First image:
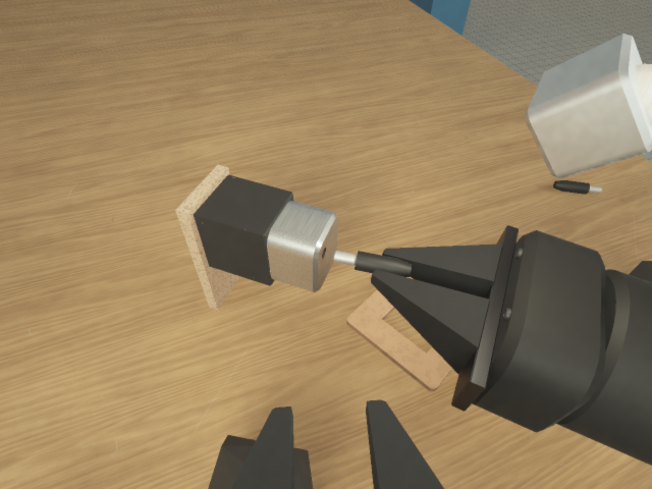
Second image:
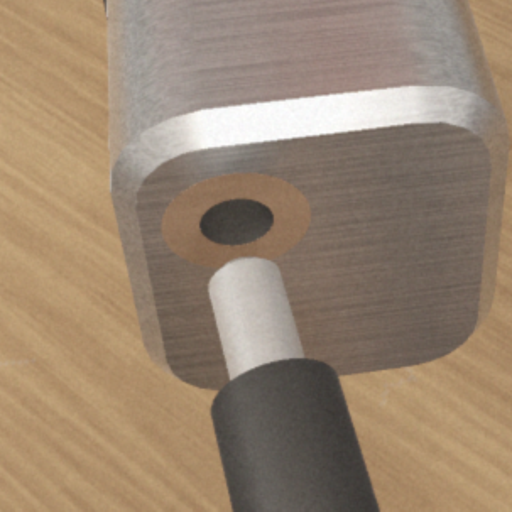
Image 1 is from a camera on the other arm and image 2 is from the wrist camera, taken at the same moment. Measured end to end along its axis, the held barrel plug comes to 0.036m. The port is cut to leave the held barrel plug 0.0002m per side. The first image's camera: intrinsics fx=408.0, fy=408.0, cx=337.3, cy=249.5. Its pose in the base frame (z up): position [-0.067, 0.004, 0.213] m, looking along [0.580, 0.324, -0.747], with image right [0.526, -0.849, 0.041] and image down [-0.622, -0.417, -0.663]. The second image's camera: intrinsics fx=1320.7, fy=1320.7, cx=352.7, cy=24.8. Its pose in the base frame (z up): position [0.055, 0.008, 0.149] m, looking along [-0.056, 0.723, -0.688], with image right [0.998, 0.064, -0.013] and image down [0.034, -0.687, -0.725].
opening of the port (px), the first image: (323, 253)
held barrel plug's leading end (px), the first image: (333, 255)
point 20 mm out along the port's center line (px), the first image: (364, 265)
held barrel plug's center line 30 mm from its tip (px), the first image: (396, 268)
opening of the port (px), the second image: (236, 222)
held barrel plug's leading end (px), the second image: (242, 272)
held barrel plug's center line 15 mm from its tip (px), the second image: (289, 448)
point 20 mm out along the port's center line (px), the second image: (261, 455)
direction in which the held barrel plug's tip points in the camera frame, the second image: [-0.27, -0.66, 0.70]
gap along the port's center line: 4.9 mm
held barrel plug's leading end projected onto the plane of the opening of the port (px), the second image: (236, 221)
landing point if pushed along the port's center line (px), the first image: (323, 252)

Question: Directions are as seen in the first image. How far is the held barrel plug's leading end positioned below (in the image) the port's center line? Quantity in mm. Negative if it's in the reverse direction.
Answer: -0.1

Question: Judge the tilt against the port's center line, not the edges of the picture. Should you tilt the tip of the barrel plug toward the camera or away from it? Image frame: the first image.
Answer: away
